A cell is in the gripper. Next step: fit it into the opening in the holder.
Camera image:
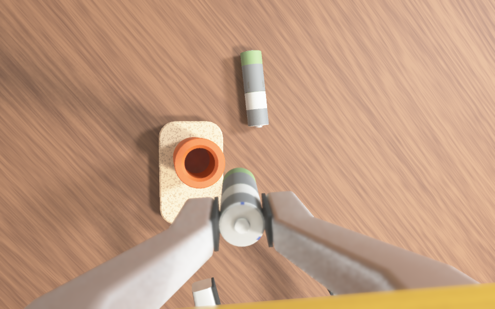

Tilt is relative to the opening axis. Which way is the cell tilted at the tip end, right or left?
Right

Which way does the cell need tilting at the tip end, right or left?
Left

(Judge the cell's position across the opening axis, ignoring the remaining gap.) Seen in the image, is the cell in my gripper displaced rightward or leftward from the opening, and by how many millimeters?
Rightward, 13 mm

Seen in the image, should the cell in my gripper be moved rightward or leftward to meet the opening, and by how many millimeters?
Leftward, 13 mm

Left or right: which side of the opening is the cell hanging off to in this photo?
right

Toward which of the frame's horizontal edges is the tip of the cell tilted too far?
Toward the top edge

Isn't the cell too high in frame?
No

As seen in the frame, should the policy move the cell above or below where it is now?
Above

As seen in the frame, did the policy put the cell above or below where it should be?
Below
